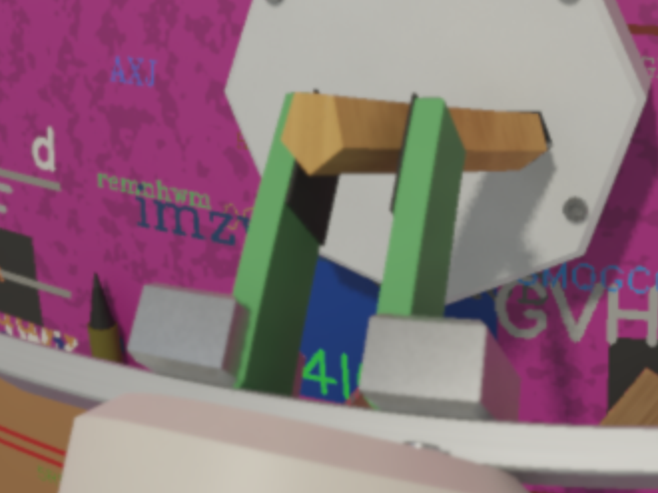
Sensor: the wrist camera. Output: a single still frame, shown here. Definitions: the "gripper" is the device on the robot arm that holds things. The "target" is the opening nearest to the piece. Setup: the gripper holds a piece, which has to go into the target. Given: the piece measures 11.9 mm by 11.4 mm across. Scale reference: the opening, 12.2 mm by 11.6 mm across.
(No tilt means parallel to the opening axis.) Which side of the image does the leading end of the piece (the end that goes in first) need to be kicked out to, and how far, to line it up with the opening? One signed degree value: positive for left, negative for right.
18.8°

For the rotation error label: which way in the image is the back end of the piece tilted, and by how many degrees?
Left, 18.8°

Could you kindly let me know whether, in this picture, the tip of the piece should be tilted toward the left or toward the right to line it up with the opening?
The tip should be tilted toward the left.

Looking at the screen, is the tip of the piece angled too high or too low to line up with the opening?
Too low
